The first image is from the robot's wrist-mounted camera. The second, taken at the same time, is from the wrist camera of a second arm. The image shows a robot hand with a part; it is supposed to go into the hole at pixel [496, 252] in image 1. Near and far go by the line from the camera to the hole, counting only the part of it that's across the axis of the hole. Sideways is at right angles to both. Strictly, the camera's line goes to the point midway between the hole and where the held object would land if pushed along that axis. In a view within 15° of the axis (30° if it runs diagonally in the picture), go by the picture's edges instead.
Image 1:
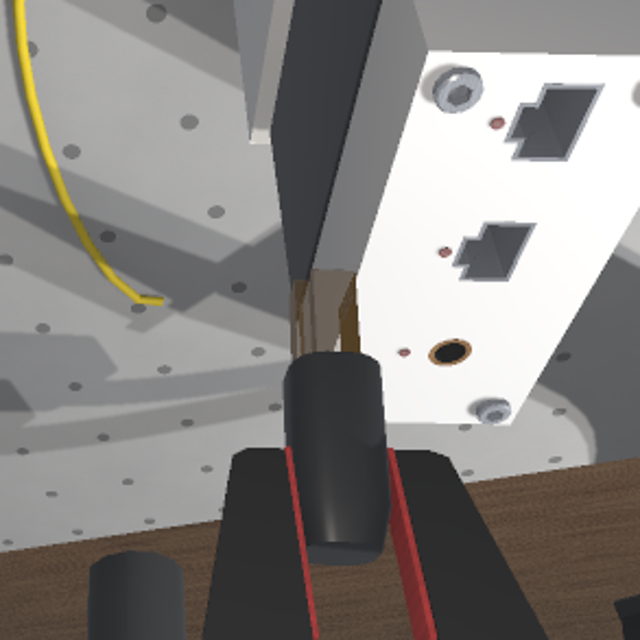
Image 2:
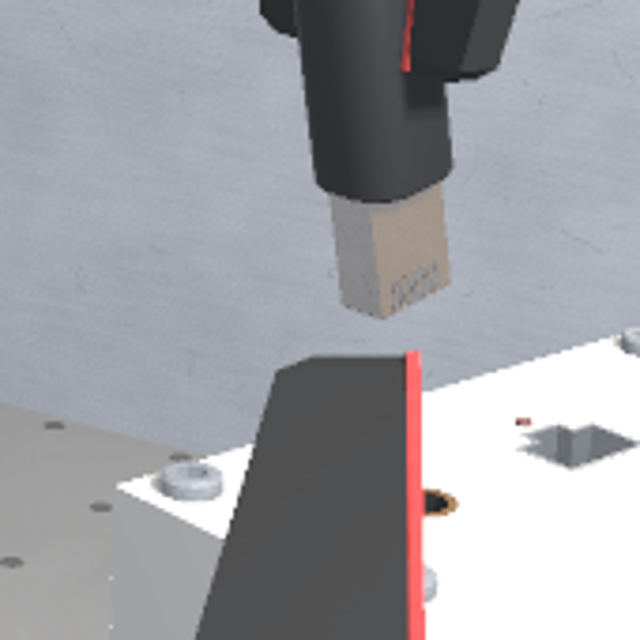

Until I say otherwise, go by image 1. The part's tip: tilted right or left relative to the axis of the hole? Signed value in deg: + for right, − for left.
6
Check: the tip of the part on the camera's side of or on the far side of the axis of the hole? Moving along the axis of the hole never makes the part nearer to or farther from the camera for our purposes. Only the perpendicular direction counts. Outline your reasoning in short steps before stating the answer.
Image 1: tip at [325, 288], hole at [496, 252]
Image 2: tip at [396, 295], hole at [582, 446]
Let g be the gap along the axis, d the offset away from image 1's camera, and s the offset to the right in image 1
s ≈ -27.0 mm
In image 1 it looks -3.0 mm out along the axis: 0.74 g + 0.67 d + 0.07 s = -3.0
In image 2 it looks 15.2 mm out along the axis: 0.93 g - 0.35 d - 0.09 s = 15.2
Solving: g = 9.3 mm, d = -11.9 mm
Answer: Camera's side
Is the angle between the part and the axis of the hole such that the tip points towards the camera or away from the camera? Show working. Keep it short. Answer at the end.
If it were straight, the part would be seen about 48° from end-on
It's seen about 59° from end-on
Its tail end leans 59 - 48 = 11° away from the camera, so its tip points towards the camera
Answer: Towards
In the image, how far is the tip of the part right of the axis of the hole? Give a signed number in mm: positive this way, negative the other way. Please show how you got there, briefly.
Tip at [325, 288], hole at [496, 252]
Gap along the axis ≈ 9.2 mm
Pushed straight in, it lands at [319, 248]
Its miss has a component of 171.5 px left
Scale that way ≈ 6.35 px/mm
Offset = 171.5 / 6.35 = 27.0 mm
Answer: -27.0
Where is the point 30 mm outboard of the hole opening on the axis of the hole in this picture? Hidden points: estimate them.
[540, 396]
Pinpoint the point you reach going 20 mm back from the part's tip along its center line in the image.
[332, 401]
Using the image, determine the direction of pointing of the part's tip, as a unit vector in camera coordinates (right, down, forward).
[0.04, -0.91, 0.41]
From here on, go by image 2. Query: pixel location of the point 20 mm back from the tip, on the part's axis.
[380, 137]
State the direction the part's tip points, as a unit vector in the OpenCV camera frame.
[0.10, 0.90, 0.43]
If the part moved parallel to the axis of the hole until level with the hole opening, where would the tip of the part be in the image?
[391, 369]
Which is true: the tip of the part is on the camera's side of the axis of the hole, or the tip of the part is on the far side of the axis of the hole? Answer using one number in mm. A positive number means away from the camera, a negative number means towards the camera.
19.3
